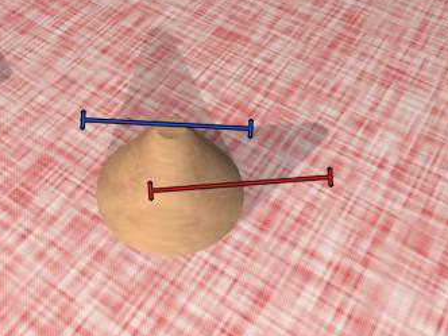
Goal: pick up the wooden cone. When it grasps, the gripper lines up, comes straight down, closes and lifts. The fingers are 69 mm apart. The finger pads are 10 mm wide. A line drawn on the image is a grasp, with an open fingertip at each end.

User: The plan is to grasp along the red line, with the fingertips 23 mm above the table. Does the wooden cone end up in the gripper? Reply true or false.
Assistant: false
